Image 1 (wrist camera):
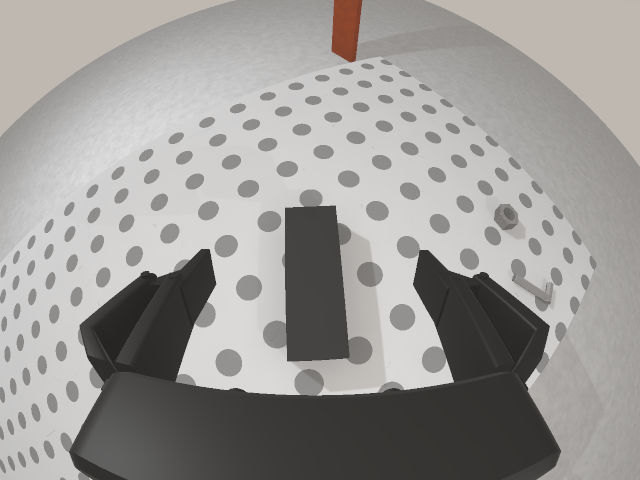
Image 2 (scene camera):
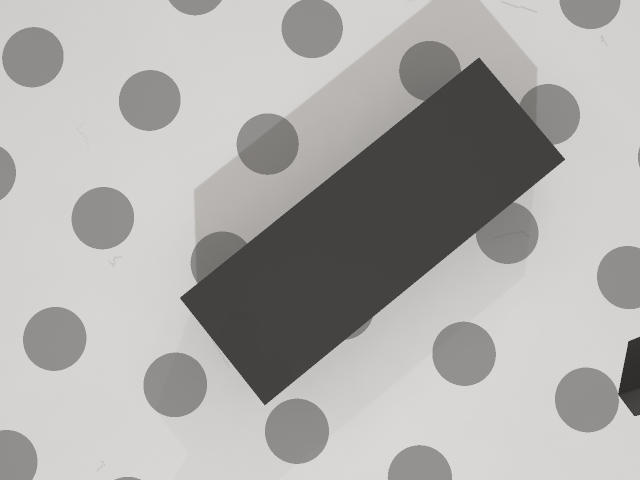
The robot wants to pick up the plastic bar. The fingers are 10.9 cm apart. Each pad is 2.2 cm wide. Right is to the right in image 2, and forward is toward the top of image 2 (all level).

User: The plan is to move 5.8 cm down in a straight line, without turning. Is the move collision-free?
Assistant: Yes
